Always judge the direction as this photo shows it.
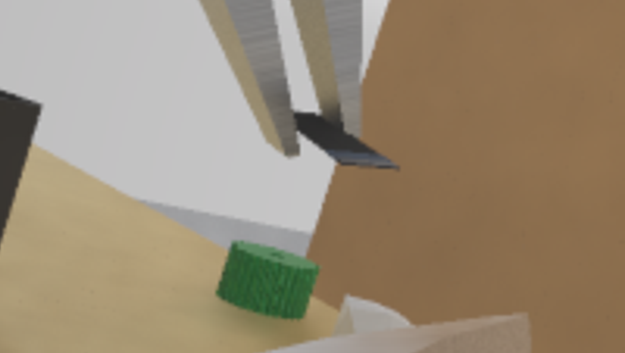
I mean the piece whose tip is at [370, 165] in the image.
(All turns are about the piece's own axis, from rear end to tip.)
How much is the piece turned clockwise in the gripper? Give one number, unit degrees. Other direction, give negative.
+20

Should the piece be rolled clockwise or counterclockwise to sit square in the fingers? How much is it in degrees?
Counterclockwise, 20 degrees
